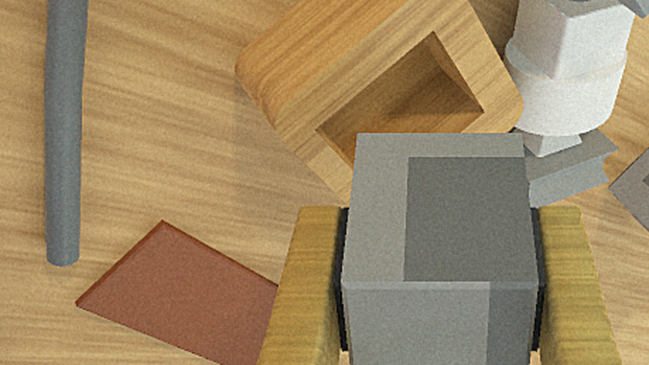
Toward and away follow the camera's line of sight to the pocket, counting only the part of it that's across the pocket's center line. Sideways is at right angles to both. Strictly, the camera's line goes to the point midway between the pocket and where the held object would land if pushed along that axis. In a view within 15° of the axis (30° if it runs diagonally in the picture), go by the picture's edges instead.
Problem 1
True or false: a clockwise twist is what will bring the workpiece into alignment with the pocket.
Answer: False
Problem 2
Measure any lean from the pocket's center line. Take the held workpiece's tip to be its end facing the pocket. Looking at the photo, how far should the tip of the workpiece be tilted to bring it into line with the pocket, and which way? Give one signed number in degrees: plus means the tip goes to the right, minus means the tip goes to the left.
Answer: -26°
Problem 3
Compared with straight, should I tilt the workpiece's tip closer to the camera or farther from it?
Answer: Closer to the camera.
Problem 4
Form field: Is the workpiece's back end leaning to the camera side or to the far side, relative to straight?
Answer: The back end leans 19° to the camera side.
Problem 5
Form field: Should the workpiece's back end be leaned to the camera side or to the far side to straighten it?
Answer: The back end should be leaned 19° to the far side.
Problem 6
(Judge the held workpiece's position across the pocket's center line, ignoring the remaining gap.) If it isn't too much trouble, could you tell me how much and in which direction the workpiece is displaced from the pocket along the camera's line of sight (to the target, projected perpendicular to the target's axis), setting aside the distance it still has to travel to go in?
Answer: 5.0 mm toward the camera
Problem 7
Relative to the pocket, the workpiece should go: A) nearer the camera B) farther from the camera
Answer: B
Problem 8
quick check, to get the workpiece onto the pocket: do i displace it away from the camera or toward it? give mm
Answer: away from the camera, 5.0 mm
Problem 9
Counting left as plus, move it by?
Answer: -4.2 mm
